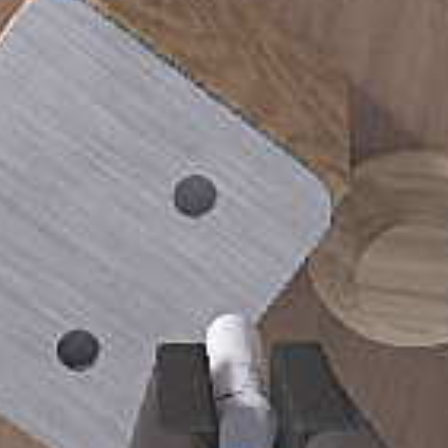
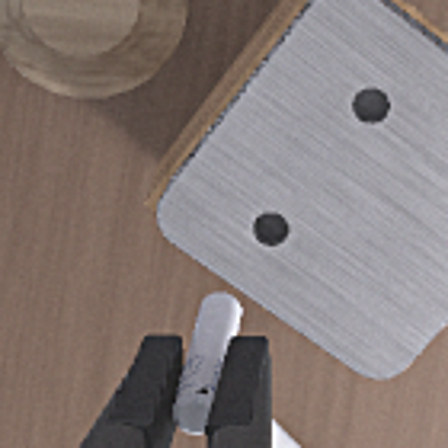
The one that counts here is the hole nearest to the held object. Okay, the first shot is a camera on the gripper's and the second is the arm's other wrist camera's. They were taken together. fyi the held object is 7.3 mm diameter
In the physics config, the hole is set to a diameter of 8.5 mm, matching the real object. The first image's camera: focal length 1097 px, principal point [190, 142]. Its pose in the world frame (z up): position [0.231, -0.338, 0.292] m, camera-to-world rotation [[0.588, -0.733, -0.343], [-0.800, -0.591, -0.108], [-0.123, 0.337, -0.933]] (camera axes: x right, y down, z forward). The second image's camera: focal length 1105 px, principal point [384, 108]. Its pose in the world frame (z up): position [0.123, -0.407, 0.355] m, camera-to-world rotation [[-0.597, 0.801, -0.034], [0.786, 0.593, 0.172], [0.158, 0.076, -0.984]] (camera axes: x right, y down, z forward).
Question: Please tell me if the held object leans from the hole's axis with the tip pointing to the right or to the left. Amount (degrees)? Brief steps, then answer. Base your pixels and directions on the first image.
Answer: Tip at [232, 337]
30 mm back along its center line: [243, 414]
If it were straight, that would be at [250, 422]
The difference has a component of 7.1 px to the left
At about 8.87 px/mm, that's 7.1 / 8.87 = 0.8 mm
Its back end leans asin(0.8 / 30) = 2° that way, so its tip points to the right
Answer: Right, 2°
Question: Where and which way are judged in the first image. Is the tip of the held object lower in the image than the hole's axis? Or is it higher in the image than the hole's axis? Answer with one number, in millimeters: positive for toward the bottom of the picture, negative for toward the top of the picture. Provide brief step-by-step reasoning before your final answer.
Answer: Tip at [232, 337], hole at [195, 196]
Gap along the axis ≈ 58.7 mm
Pushed straight in, it lands at [212, 240]
Its miss has a component of 44.2 px toward the bottom of the picture
Scale that way ≈ 5.11 px/mm
Offset = 44.2 / 5.11 = 8.6 mm
Answer: 8.6
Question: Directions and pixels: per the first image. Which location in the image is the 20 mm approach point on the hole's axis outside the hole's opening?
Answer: [199, 218]
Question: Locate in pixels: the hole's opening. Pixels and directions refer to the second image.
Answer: [270, 229]
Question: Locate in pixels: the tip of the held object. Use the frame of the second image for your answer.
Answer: [221, 308]
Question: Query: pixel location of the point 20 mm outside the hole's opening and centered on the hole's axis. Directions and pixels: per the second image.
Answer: [262, 264]
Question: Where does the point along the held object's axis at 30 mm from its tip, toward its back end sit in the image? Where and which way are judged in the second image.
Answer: [199, 401]
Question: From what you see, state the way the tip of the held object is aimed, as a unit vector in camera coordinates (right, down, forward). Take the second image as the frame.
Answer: [-0.03, -0.31, 0.95]
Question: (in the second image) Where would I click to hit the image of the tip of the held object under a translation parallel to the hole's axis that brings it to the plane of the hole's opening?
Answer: [256, 194]
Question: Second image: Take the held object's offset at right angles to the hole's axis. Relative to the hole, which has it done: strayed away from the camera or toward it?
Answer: toward
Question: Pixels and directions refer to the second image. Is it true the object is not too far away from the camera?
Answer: Yes
